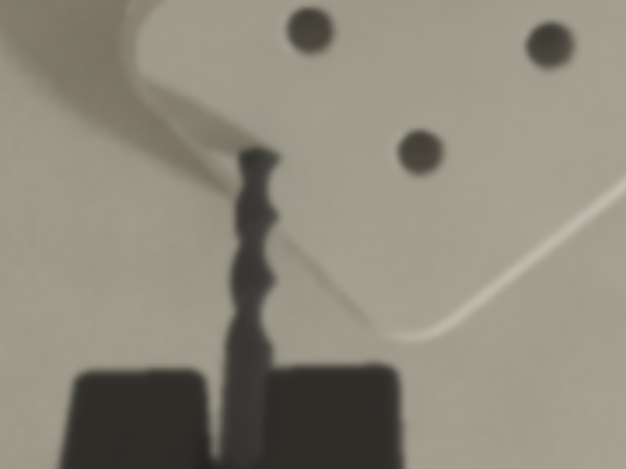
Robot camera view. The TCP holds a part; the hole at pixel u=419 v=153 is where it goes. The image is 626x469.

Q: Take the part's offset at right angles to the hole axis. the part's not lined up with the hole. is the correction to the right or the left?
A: to the right
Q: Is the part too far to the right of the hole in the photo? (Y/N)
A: N
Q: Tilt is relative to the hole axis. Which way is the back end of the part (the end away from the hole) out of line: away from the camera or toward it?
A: Away from the camera
